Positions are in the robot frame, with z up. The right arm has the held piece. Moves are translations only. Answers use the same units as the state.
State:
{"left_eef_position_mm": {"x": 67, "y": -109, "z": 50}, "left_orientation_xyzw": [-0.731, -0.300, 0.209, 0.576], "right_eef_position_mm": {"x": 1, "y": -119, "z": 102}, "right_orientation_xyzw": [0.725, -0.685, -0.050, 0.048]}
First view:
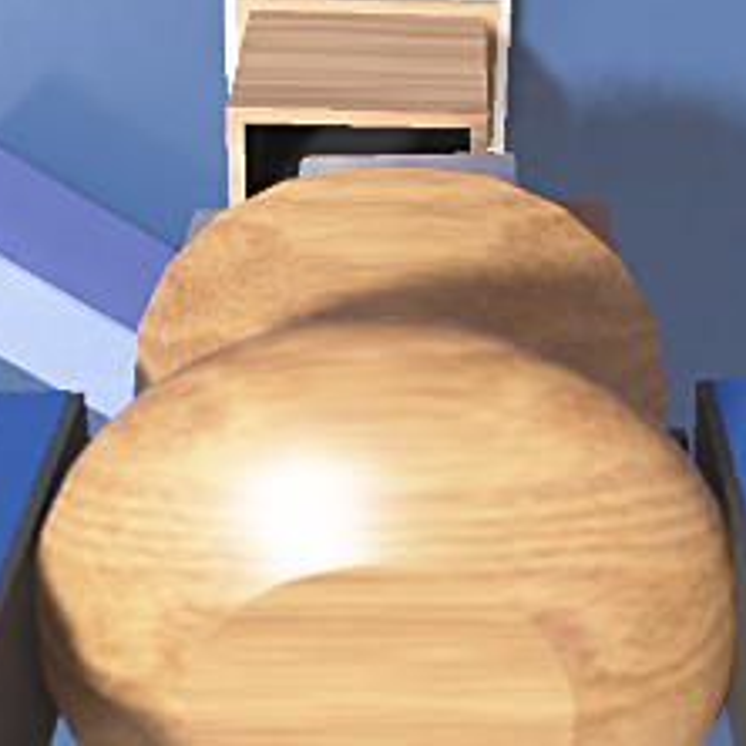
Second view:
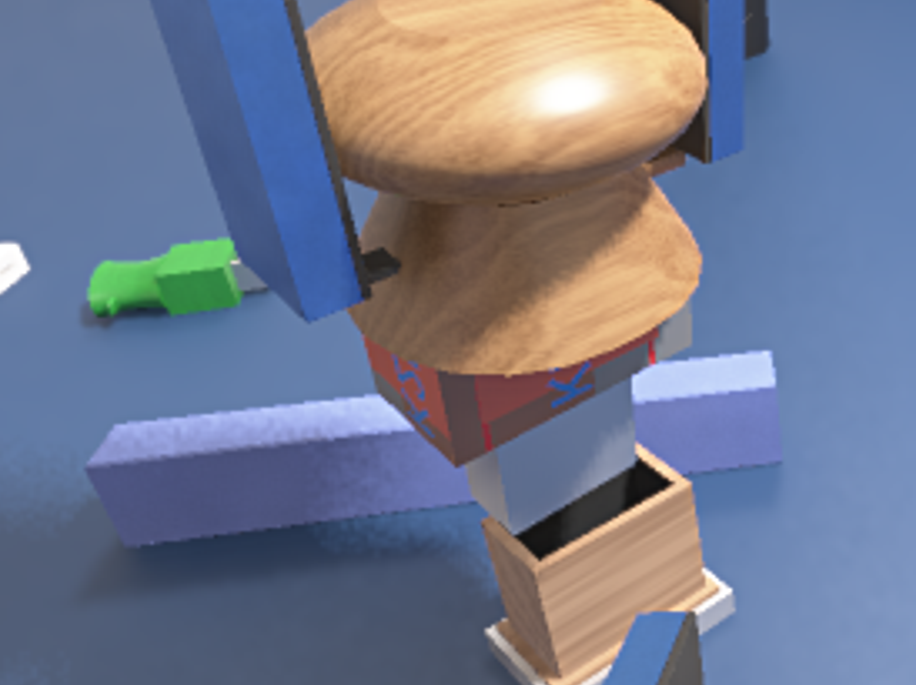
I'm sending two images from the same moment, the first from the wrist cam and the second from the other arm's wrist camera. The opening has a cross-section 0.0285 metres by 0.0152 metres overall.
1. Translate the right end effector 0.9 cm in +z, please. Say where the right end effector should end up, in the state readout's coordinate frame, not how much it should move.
{"x": 1, "y": -119, "z": 111}
